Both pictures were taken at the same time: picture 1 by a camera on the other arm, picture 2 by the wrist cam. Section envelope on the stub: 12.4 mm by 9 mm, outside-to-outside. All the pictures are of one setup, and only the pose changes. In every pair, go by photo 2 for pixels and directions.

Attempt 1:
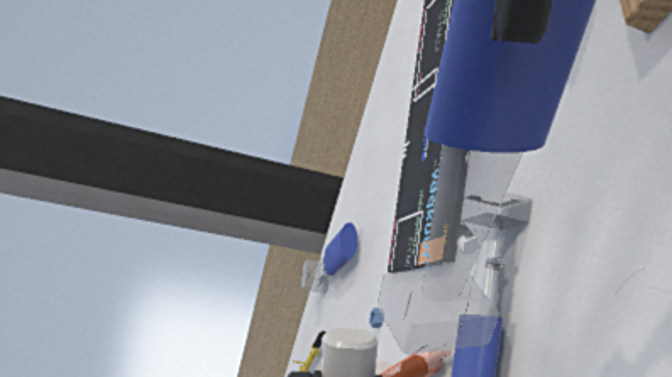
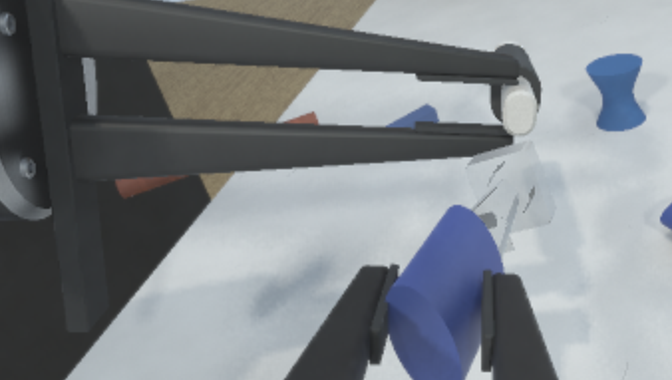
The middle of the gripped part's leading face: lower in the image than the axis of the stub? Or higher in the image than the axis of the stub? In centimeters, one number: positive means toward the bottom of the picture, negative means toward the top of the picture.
1.77
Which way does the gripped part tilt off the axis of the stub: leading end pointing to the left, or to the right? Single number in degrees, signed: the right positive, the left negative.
14
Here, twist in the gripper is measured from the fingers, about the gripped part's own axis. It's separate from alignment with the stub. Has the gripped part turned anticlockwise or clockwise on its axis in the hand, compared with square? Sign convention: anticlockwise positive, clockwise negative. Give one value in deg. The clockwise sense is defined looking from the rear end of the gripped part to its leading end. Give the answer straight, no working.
24
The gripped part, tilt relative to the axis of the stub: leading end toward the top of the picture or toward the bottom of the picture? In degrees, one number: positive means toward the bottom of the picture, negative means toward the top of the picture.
-6
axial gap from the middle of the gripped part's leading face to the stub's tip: 0.40 cm

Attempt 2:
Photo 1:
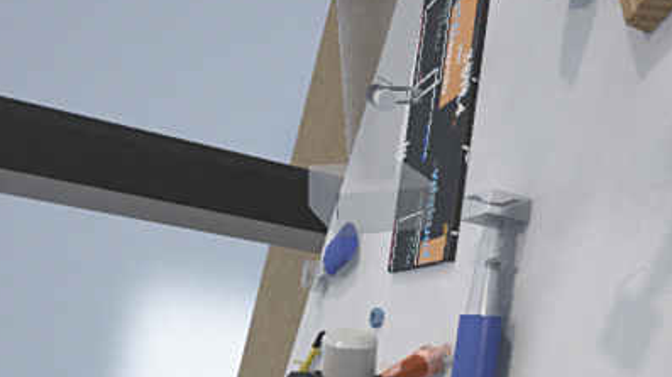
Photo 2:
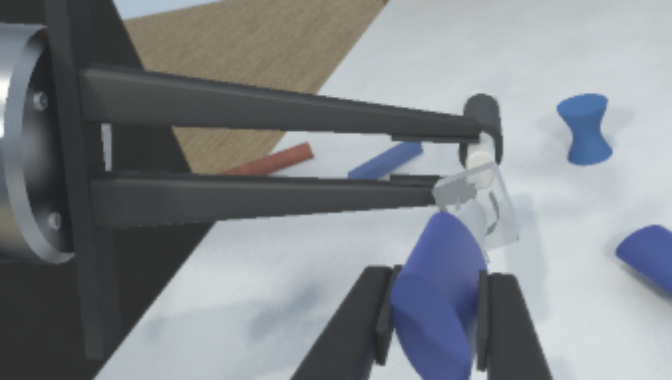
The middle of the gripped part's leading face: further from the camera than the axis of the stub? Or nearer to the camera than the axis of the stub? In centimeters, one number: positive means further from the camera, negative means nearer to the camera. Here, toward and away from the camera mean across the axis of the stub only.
0.24
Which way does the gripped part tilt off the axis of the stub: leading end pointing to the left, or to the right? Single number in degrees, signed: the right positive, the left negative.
6
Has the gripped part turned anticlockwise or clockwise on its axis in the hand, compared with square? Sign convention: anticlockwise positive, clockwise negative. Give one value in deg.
25
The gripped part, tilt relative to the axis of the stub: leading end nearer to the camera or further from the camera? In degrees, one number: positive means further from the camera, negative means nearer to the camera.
1
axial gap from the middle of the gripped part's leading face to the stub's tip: 2.71 cm

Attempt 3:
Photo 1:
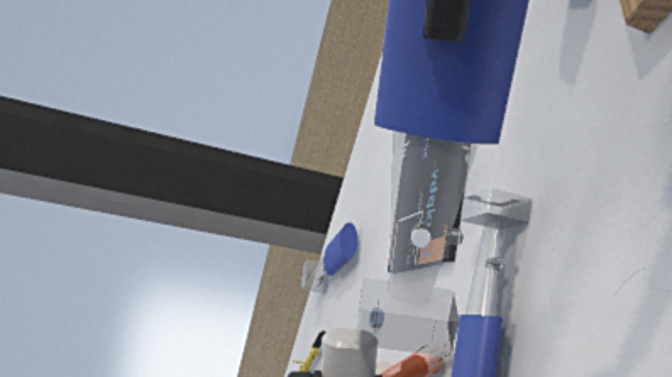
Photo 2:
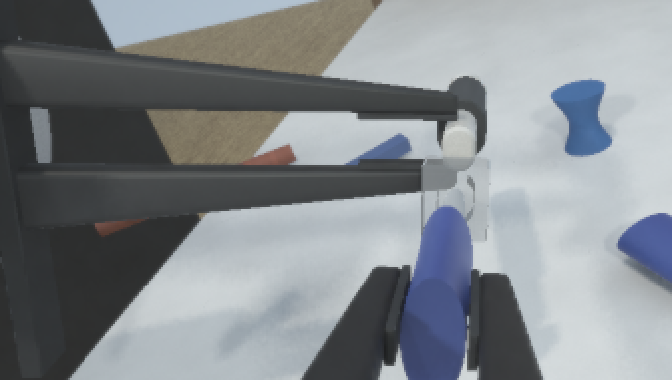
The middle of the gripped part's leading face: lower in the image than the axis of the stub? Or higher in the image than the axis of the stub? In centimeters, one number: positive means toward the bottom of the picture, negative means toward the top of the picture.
1.16
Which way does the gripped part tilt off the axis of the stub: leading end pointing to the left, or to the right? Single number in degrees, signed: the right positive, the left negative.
1
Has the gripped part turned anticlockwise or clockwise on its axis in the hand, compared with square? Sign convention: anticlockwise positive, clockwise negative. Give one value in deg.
1
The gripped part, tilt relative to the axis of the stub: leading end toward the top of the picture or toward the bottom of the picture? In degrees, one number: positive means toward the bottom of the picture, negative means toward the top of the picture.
-4
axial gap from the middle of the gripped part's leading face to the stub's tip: 0.14 cm

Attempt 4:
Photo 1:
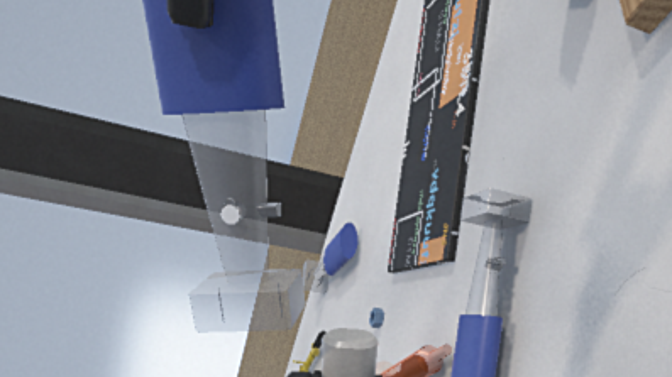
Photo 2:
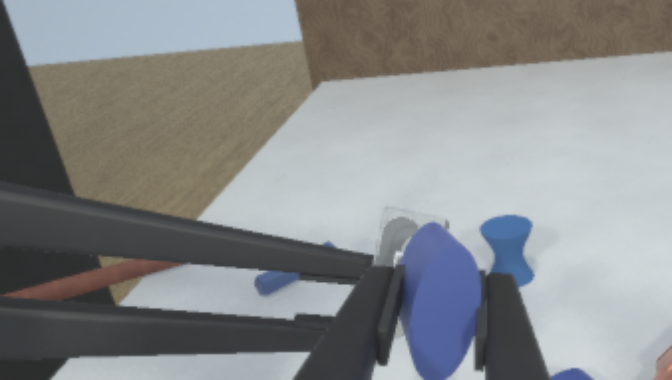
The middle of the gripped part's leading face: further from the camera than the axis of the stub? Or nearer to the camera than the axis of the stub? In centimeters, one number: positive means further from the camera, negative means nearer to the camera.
-2.17
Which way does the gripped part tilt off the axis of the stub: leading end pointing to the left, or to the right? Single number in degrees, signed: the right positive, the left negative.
-5
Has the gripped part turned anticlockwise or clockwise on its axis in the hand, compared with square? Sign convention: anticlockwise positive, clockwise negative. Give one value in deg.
-8
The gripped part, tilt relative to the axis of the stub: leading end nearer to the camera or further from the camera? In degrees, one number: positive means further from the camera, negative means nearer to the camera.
7
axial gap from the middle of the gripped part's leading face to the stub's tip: 0.20 cm

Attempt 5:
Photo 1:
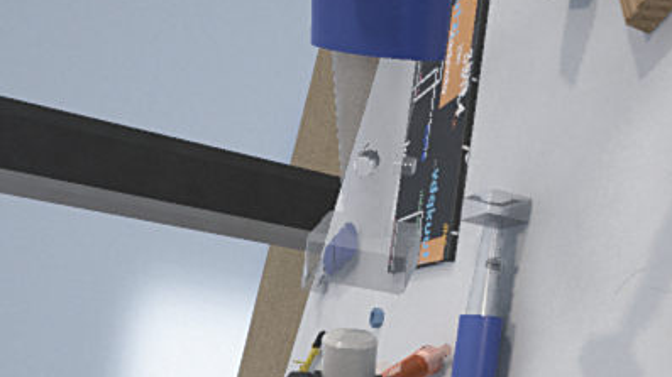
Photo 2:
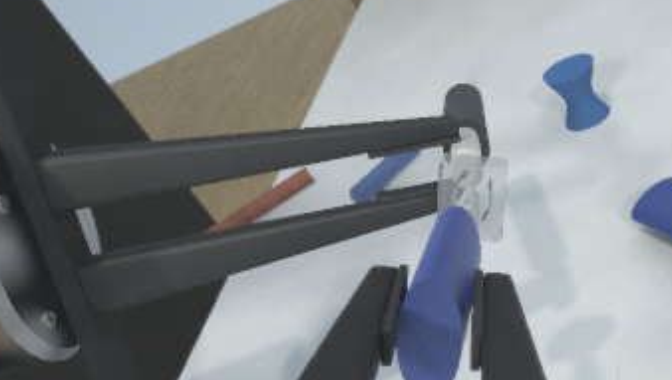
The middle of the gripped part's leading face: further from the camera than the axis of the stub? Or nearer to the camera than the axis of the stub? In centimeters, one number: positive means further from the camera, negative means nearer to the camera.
0.19
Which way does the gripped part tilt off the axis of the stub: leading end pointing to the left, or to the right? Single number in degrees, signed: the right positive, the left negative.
7
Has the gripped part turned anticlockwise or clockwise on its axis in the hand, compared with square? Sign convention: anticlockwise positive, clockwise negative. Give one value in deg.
0
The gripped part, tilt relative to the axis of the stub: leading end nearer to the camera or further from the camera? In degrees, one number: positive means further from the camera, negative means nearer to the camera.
-1
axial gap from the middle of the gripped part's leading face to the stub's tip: 1.52 cm

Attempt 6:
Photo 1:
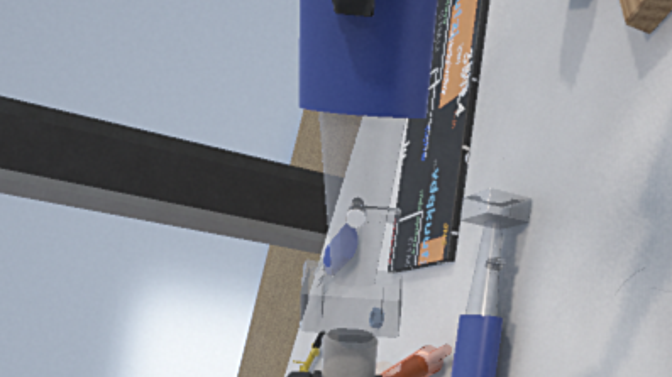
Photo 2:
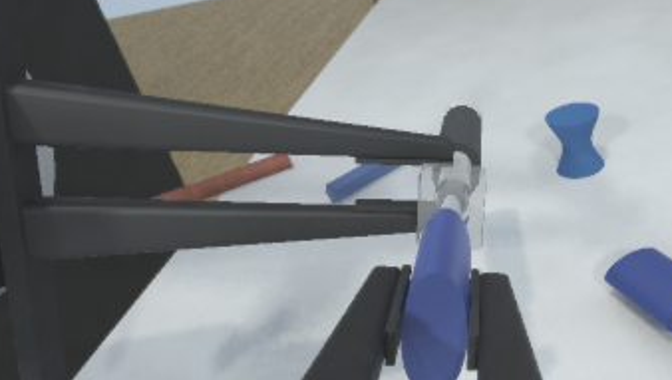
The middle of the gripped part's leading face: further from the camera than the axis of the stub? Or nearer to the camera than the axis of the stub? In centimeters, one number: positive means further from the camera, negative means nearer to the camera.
0.00
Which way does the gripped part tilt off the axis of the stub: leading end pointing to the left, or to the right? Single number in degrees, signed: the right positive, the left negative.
0
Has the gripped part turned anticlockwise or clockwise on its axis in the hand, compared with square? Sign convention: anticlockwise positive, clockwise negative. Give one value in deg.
0
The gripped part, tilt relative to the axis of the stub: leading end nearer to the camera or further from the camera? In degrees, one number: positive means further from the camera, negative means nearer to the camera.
0
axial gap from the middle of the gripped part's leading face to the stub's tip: 0.41 cm
